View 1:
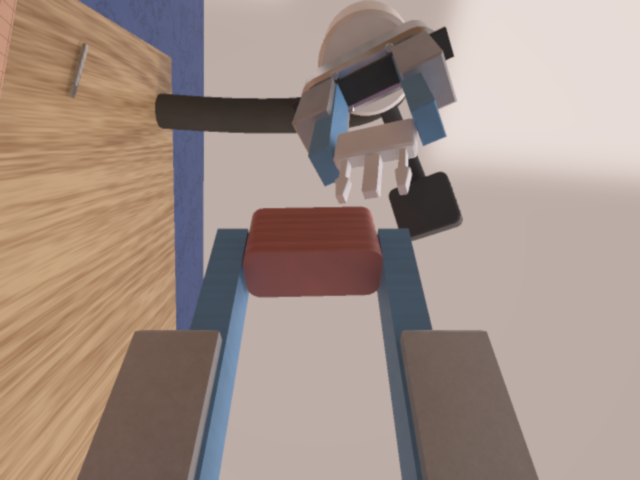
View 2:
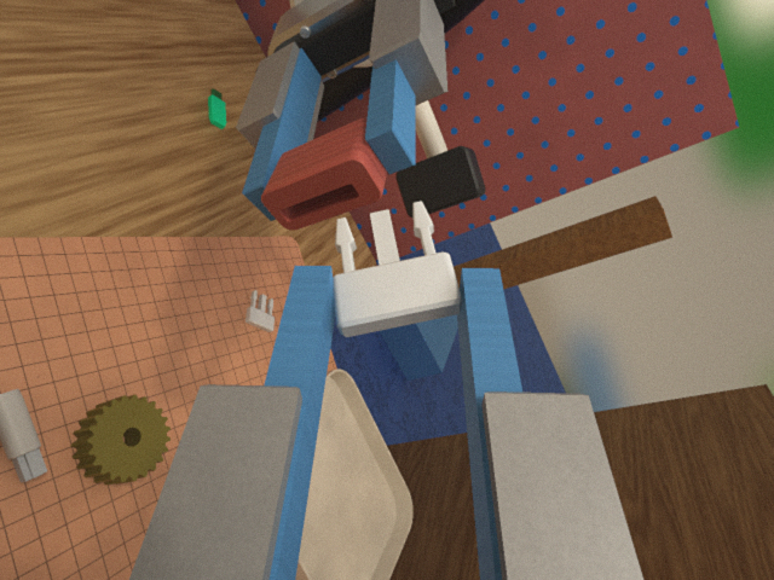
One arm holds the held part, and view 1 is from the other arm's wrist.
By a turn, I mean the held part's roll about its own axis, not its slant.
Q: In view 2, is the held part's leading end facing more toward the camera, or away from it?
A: Away
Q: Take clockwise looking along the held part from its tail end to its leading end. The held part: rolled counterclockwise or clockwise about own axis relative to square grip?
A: Counterclockwise
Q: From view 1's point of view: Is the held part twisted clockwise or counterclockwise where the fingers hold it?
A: Clockwise
